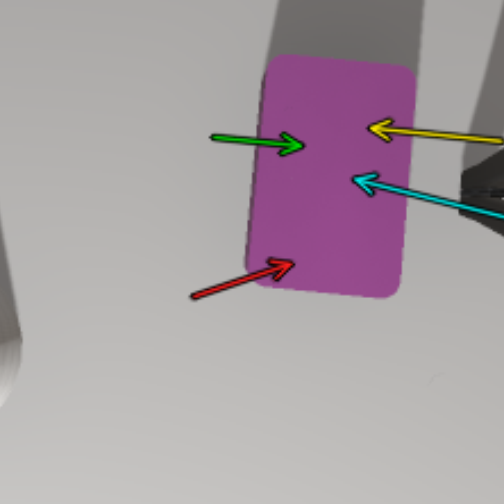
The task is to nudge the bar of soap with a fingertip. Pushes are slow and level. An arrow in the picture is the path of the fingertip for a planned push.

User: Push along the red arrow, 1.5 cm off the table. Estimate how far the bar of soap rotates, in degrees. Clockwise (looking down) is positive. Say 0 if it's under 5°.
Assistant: -18
